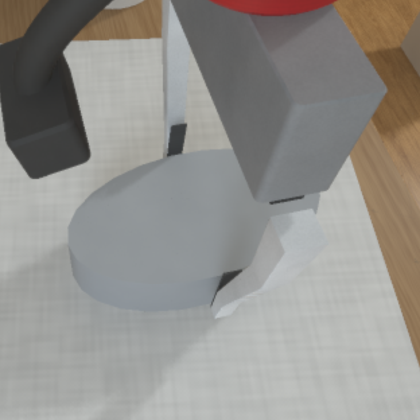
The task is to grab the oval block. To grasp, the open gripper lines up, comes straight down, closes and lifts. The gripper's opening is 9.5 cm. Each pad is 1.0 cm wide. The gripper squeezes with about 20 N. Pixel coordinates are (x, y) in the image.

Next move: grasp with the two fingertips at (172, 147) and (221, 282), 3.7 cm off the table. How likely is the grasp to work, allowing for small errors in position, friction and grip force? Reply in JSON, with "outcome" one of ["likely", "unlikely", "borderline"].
{"outcome": "borderline"}
